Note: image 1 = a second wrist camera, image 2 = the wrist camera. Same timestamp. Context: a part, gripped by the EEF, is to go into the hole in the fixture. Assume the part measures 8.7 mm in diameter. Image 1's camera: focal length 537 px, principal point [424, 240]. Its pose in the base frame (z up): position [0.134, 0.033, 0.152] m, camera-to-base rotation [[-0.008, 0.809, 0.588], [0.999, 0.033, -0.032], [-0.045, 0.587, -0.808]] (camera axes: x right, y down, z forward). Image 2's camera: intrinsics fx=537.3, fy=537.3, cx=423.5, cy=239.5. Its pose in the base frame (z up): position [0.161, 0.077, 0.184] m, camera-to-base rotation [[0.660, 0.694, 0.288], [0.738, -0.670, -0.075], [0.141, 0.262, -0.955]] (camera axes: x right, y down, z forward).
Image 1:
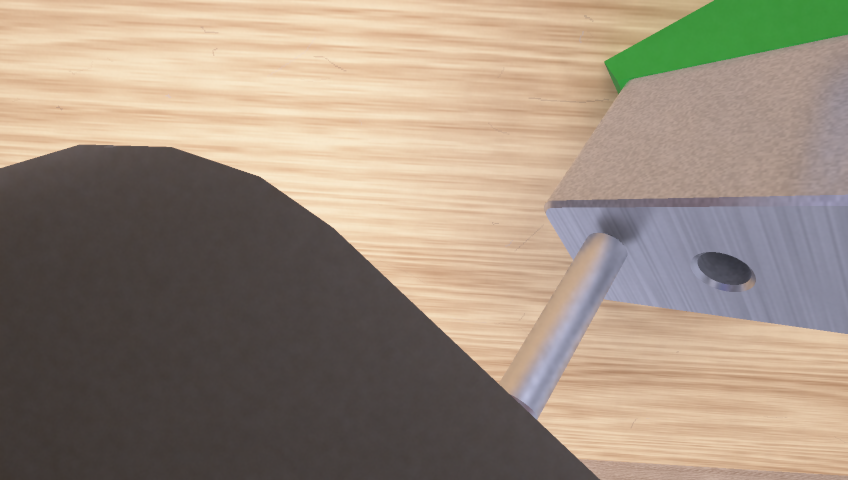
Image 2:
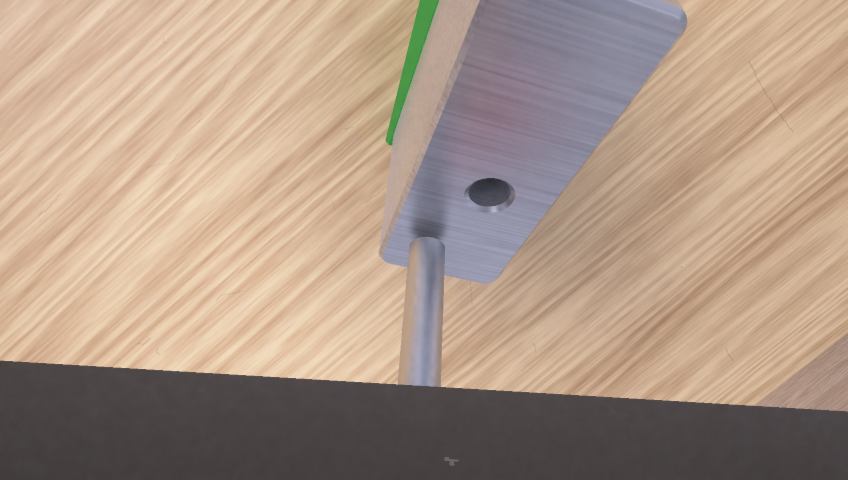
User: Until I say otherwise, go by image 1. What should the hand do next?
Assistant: Move the part 20.6 mm right and 4.0 mm towards the camera. Then push it straight in.
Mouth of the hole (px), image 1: [722, 272]
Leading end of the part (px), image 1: [608, 244]
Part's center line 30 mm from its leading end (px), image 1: [539, 363]
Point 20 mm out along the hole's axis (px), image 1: [683, 359]
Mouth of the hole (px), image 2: [489, 195]
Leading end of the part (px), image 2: [427, 245]
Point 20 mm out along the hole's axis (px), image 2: [491, 272]
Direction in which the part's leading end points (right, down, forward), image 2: [0.05, -0.79, 0.61]
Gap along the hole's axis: 1.9 mm
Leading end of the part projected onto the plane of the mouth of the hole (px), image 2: [427, 239]
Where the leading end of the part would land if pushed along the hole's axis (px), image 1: [611, 238]
